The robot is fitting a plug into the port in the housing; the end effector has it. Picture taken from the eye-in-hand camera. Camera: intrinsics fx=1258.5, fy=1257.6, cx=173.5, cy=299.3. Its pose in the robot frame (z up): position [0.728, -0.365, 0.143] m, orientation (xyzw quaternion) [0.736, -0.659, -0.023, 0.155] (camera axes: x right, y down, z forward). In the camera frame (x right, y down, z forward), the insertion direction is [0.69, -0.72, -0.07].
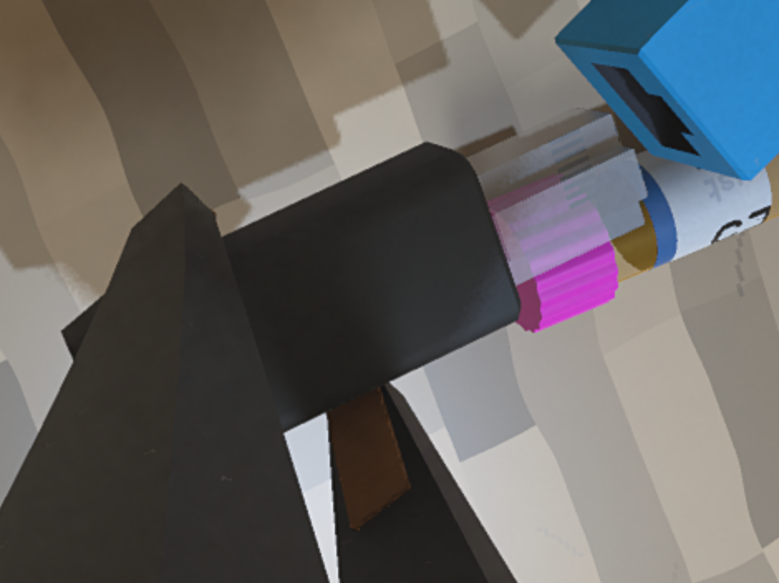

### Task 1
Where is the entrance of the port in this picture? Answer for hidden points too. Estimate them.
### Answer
(645, 109)

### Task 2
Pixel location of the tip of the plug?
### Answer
(611, 163)

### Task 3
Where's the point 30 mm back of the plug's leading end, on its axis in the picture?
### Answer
(336, 294)

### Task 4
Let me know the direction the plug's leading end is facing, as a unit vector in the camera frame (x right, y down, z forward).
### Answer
[0.90, -0.42, 0.07]

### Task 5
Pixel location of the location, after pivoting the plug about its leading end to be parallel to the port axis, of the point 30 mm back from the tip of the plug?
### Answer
(394, 383)

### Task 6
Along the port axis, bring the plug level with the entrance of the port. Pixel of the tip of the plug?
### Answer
(653, 121)

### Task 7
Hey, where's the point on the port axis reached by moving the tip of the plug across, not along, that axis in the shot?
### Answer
(603, 151)

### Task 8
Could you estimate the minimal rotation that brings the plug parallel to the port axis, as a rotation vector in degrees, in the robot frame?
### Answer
[-1, -1, 22]

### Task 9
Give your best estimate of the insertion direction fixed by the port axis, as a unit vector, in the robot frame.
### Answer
[0.80, -0.60, 0.00]

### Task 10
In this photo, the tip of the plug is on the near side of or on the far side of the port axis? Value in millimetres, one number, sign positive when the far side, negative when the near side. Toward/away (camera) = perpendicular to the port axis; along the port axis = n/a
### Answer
1.3

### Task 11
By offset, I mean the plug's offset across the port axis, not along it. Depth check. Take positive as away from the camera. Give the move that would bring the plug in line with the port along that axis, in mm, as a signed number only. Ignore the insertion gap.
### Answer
-1.3

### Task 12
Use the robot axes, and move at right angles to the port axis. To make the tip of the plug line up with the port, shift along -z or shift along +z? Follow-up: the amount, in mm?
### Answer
+z, 0.5 mm

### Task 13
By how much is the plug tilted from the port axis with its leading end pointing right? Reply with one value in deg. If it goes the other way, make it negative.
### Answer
19

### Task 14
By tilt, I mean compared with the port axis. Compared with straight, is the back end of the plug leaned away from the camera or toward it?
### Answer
Toward the camera
